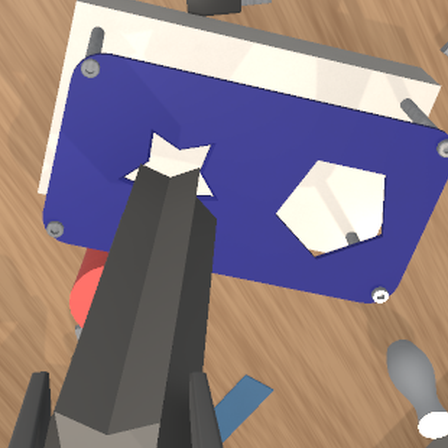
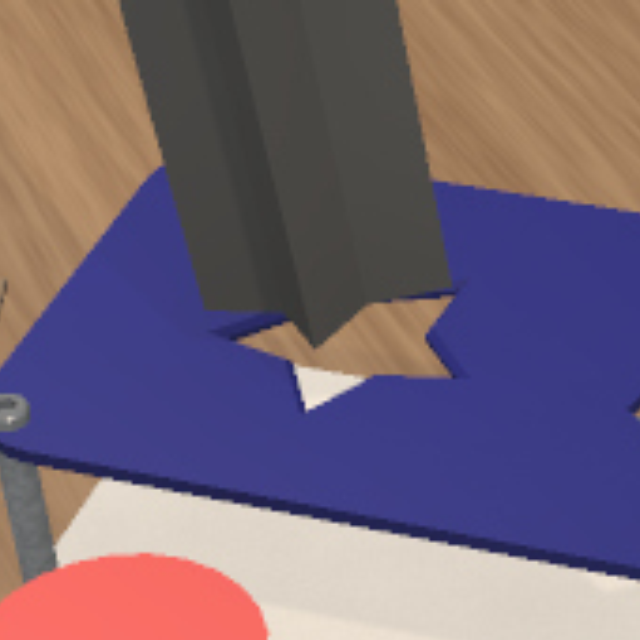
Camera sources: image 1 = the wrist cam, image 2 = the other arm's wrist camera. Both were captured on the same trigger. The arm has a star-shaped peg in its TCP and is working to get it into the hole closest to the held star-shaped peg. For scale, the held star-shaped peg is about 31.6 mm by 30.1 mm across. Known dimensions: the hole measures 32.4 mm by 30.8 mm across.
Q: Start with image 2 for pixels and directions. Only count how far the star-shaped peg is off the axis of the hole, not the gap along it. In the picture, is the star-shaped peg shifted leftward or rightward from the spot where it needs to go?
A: It's shifted leftward.

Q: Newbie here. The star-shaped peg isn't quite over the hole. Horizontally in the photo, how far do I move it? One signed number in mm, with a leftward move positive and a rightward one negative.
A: -2.0 mm

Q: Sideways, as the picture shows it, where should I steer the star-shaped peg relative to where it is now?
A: Further right

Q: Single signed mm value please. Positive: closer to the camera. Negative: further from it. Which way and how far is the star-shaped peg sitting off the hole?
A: 4.1

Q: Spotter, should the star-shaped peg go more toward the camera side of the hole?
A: No

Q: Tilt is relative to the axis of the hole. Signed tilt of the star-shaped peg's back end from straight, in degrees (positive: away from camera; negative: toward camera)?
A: +3.3°

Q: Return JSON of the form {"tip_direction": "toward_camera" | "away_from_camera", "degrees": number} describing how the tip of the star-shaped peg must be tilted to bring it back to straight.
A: {"tip_direction": "away_from_camera", "degrees": 3.3}

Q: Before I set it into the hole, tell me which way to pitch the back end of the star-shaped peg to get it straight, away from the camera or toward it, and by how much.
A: Toward the camera by 3.3°

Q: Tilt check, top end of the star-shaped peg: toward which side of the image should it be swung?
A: Right

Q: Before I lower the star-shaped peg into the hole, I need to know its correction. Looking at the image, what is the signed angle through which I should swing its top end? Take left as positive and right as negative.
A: -7.5°

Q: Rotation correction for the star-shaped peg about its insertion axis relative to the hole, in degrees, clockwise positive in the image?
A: +13.4
